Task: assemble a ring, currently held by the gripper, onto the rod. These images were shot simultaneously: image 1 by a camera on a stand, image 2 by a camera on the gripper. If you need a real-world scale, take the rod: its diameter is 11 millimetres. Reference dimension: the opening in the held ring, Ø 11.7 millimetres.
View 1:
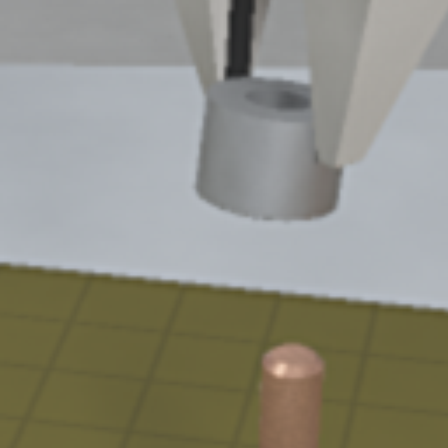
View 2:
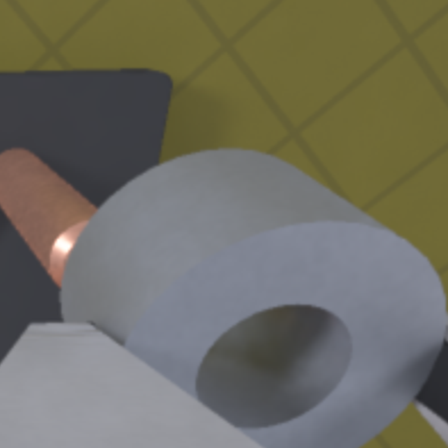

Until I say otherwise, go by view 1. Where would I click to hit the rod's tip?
(293, 355)
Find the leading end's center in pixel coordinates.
(265, 196)
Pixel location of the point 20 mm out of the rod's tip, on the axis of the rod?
(299, 256)
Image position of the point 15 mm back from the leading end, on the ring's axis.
(277, 113)
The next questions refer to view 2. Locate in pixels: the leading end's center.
(190, 275)
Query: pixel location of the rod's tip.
(92, 261)
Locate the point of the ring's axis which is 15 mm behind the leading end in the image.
(258, 353)
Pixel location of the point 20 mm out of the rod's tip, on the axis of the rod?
(137, 310)
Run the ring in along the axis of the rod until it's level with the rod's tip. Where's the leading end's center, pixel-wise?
(95, 198)
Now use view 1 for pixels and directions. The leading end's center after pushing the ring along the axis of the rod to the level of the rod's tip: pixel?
(257, 369)
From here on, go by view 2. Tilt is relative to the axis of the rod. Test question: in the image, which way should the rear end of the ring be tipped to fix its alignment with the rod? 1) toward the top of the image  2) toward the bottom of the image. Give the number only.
1
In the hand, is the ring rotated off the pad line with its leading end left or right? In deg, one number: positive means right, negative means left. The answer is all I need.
-2
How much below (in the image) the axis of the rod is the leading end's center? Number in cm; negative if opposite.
-0.87
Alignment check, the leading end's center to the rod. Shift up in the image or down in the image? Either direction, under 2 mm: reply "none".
Down
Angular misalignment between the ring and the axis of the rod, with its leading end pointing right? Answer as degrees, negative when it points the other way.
-2
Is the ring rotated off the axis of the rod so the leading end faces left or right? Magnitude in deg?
Left, 2 degrees
